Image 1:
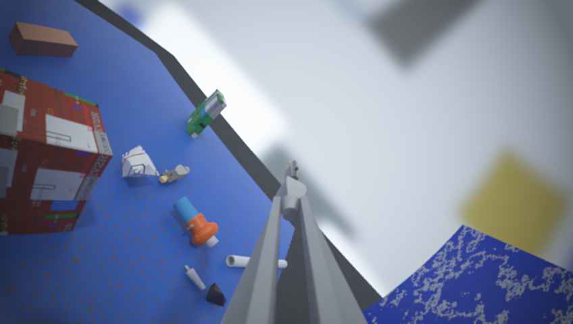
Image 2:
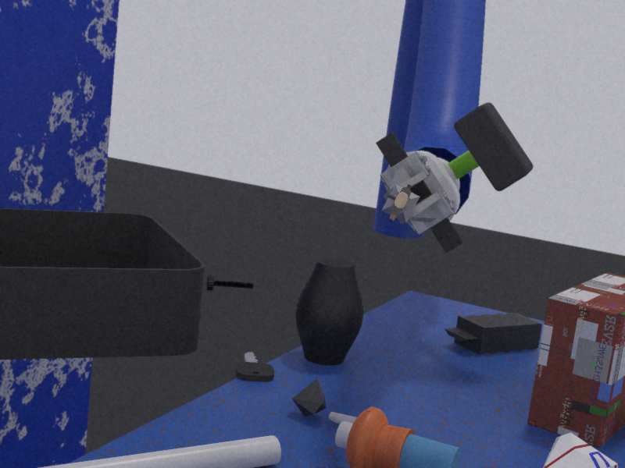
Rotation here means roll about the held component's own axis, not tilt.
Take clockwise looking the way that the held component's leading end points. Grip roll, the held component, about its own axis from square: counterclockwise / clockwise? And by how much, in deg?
Clockwise, 30°
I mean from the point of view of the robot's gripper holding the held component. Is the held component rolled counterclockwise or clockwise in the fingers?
Clockwise
